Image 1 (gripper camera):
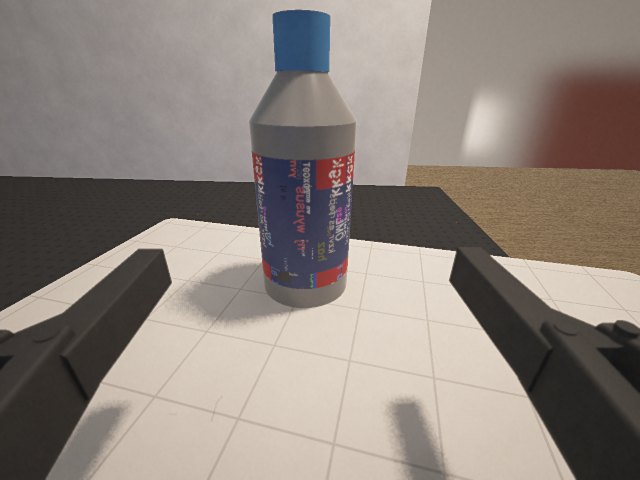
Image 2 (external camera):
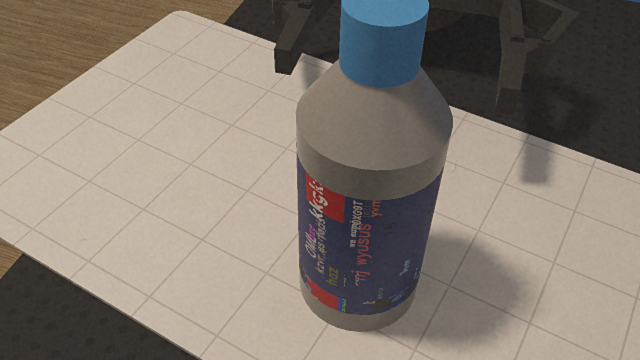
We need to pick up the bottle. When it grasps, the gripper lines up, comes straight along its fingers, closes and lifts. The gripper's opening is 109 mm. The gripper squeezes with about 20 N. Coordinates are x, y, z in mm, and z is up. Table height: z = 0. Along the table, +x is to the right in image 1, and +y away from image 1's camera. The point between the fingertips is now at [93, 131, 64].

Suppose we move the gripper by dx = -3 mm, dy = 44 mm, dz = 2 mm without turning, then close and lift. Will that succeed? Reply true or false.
false

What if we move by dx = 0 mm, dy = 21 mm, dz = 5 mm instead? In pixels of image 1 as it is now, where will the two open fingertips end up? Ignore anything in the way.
[187, 230] and [436, 229]

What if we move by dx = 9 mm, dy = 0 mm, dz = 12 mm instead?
[186, 238] and [485, 237]
